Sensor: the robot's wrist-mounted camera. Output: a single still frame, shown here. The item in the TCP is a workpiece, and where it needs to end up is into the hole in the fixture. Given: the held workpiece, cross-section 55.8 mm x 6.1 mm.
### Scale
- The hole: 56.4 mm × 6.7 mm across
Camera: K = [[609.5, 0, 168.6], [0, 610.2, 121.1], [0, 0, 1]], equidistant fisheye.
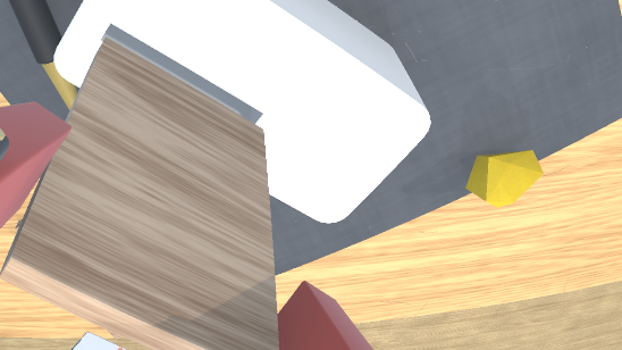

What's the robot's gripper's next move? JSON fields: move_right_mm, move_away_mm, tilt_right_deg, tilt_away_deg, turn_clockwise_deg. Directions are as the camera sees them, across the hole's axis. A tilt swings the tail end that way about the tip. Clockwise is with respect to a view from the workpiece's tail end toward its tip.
{"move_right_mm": -0.1, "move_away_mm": -0.1, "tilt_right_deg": 0, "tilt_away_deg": 0, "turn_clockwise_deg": 0}
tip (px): (182, 91)
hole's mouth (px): (183, 78)
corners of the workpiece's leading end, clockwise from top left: (105, 36), (263, 129), (252, 142), (96, 52)
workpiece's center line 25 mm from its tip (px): (175, 136)
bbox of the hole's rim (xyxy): [99, 23, 263, 129]
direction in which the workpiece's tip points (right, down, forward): [0.09, -0.51, 0.85]
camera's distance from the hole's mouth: 19.0 cm
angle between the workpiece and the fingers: 26°
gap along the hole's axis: 9 mm
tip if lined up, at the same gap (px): (181, 91)
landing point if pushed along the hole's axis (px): (183, 78)
